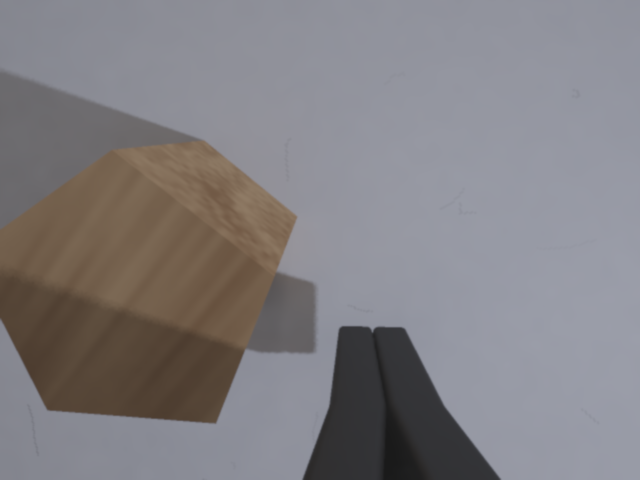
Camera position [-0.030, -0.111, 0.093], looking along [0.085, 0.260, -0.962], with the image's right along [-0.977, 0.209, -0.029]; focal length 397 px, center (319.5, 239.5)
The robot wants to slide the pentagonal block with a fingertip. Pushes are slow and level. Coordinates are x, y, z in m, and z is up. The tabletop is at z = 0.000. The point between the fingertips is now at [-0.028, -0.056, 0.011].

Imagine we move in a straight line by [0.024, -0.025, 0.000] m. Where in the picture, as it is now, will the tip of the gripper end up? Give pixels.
[243, 285]

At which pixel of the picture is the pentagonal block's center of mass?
[174, 265]

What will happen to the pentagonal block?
It slides along with almost no turn.
